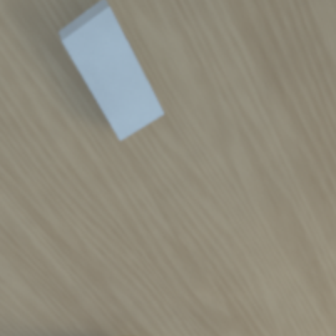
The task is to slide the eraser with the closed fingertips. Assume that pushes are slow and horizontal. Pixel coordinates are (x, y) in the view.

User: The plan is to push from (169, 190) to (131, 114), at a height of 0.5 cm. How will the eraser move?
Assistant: It slides along with almost no turn.

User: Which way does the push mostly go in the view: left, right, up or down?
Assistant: up
